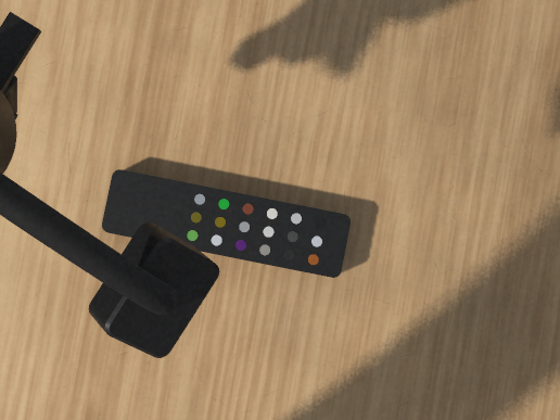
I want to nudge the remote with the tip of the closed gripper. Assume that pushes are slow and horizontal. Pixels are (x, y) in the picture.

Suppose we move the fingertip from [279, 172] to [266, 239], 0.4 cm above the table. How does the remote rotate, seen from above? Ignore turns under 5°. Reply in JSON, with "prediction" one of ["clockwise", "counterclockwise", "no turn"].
{"prediction": "clockwise"}
